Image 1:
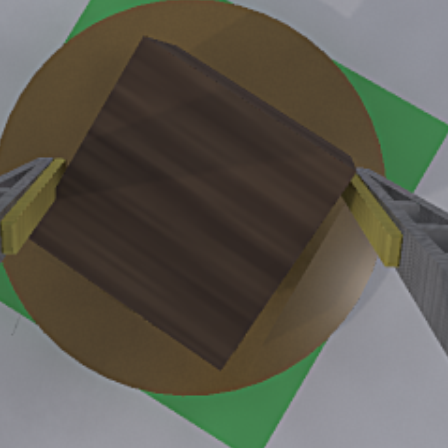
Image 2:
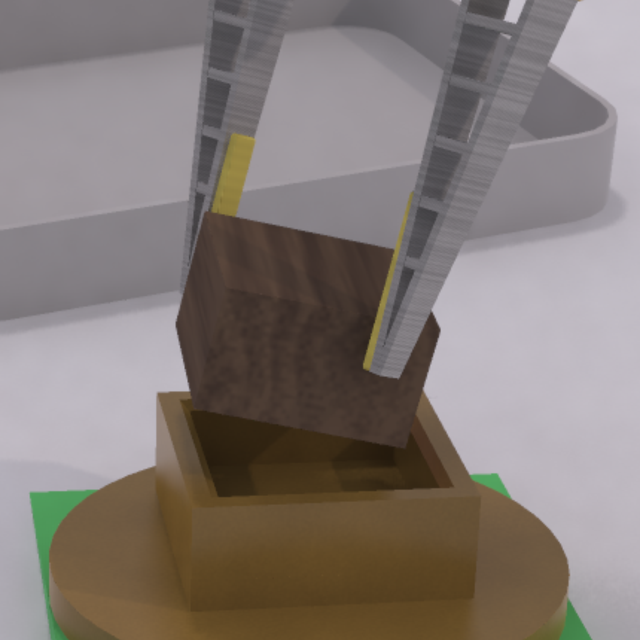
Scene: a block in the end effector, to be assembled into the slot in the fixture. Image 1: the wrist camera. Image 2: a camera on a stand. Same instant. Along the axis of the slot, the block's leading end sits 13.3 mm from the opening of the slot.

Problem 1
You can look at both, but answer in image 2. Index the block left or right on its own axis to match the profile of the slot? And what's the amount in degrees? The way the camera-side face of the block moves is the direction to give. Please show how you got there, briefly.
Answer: Across its leading end, its midline runs from [184, 365] to [387, 404]
Matched to the slot, that would run from [184, 367] to [387, 402]
So it's rolled about 2° left
Answer: 2 degrees right

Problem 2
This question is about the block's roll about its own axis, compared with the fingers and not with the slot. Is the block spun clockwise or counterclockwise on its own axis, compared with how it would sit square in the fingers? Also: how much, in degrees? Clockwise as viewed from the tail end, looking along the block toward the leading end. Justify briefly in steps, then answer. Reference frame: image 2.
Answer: Across its leading end, its midline runs from [184, 365] to [387, 404]
Square in the fingers, that would run from [202, 389] to [366, 380]
So it's rolled about 30° clockwise
Answer: 30 degrees clockwise

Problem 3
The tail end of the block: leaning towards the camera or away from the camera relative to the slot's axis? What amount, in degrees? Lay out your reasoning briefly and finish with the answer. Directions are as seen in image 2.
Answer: If it were straight, the block would be seen about 67° from end-on
It's seen about 69° from end-on
Its tail end leans 69 - 67 = 2° away from the camera, so its leading end points towards the camera
Answer: 2 degrees away

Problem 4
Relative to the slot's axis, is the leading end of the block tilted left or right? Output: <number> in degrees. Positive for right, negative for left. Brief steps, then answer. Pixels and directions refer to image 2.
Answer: Leading end at [286, 384]
20 mm back along its center line: [311, 297]
If it were straight, that would be at [289, 295]
The difference has a component of 21.2 px right
At about 4.85 px/mm, that's 21.2 / 4.85 = 4.4 mm
Its tail end leans asin(4.4 / 20) = 13° that way, so its leading end points left
Answer: -13
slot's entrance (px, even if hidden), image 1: [198, 208]
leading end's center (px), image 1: [208, 185]
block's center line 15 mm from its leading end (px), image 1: [195, 196]
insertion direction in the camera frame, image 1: [0.06, 0.07, 1.00]
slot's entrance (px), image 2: [312, 442]
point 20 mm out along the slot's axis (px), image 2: [315, 354]
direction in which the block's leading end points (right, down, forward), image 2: [-0.24, 0.89, 0.38]
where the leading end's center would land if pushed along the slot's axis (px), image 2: [284, 442]
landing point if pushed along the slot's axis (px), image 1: [211, 187]

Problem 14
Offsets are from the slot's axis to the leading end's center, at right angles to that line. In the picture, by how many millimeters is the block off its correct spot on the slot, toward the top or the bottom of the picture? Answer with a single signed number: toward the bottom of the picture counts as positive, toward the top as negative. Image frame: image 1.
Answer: -5.0 mm
